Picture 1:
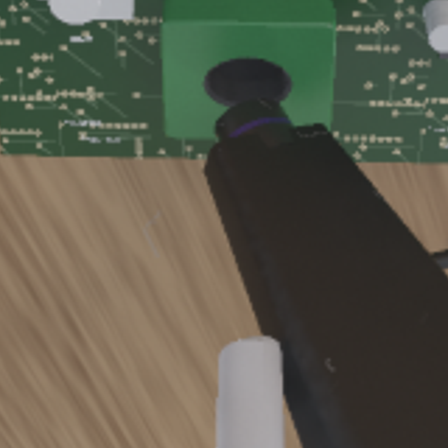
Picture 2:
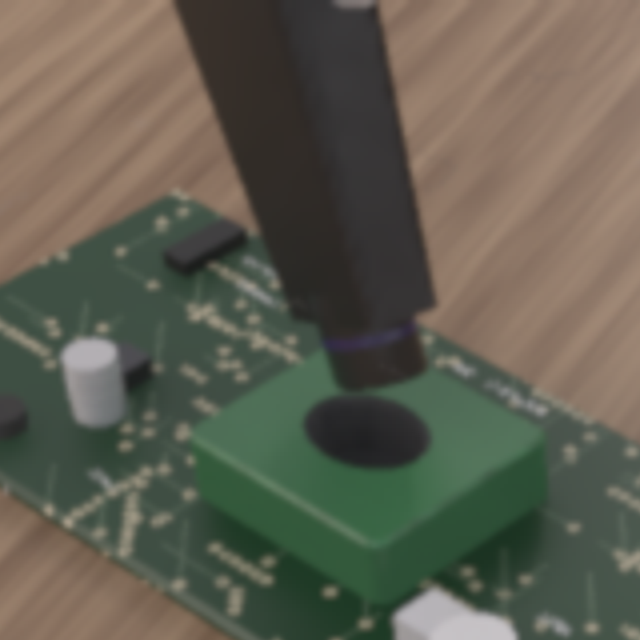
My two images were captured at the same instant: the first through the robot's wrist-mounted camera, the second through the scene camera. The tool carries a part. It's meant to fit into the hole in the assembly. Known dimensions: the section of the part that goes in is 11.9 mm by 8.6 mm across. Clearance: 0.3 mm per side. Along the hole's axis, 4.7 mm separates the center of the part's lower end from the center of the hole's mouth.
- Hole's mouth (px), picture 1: [247, 84]
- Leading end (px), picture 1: [247, 118]
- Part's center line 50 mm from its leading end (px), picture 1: [428, 432]
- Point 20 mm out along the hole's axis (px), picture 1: [247, 180]
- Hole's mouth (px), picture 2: [366, 431]
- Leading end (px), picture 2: [382, 377]
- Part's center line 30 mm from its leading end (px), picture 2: [289, 53]
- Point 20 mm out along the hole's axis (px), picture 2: [344, 250]
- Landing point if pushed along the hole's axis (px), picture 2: [386, 418]
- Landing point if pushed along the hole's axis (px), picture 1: [247, 97]

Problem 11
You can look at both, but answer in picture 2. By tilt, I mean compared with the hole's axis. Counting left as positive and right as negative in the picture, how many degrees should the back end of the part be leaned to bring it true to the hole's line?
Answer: -9°

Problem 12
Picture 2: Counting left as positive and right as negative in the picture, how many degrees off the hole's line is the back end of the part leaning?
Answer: 9°

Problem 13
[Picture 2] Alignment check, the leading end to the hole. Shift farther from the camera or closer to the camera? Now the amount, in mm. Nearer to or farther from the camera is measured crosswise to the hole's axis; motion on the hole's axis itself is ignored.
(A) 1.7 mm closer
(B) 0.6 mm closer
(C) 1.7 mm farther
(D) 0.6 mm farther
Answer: A

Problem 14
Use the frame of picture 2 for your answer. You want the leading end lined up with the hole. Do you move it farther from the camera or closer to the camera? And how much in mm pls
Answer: Closer, 1.7 mm

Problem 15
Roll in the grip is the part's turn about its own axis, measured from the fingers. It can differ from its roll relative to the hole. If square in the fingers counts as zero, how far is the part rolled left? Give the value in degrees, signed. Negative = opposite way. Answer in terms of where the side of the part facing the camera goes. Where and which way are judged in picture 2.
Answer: 16

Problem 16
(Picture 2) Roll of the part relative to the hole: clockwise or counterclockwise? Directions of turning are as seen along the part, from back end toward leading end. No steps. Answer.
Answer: Clockwise

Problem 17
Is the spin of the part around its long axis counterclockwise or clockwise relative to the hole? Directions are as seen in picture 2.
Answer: Clockwise

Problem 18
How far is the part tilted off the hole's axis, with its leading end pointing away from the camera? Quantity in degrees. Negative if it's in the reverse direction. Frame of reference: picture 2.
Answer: -25

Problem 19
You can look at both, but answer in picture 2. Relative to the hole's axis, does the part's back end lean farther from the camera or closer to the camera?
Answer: Farther

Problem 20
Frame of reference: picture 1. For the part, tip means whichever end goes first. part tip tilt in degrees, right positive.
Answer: -25
